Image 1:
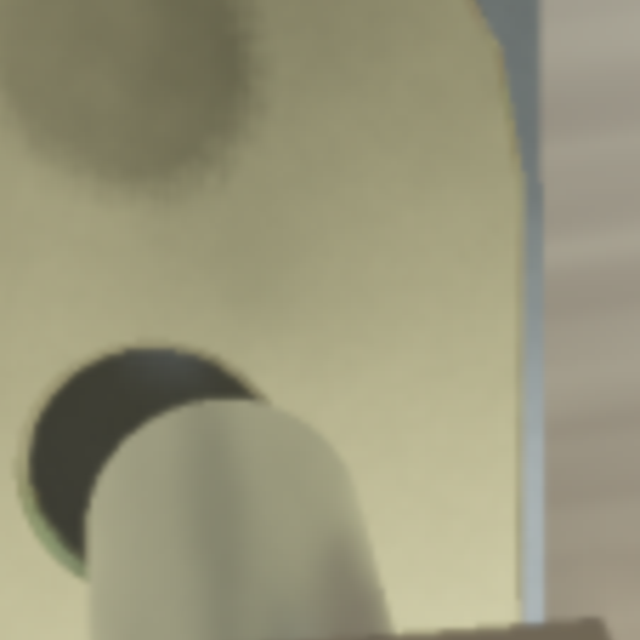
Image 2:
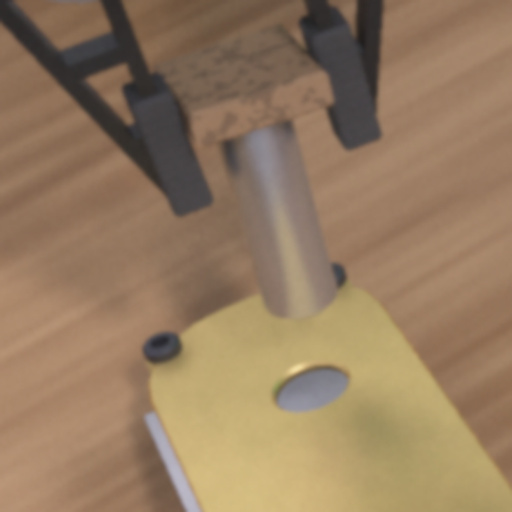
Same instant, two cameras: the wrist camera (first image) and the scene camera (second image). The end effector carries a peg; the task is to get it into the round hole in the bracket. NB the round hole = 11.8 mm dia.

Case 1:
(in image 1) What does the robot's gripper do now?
Tilt the peg's back end 4 degrees to the left, pivoting on its tip. Move the peg 3.2 mm to the left and 3.2 mm away from the viewer. Then guide it straight in.
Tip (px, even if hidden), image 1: (223, 516)
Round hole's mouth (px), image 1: (153, 472)
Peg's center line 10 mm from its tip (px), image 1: (237, 613)
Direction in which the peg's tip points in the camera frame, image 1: [-0.08, -0.33, 0.94]
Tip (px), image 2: (303, 305)
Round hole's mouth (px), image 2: (310, 385)
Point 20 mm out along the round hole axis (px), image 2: (270, 281)
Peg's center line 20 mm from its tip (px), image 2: (271, 190)
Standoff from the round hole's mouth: 12.2 mm
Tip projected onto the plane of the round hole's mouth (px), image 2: (326, 367)
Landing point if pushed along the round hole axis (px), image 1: (229, 413)
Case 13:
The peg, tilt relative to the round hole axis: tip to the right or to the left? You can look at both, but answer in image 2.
Left
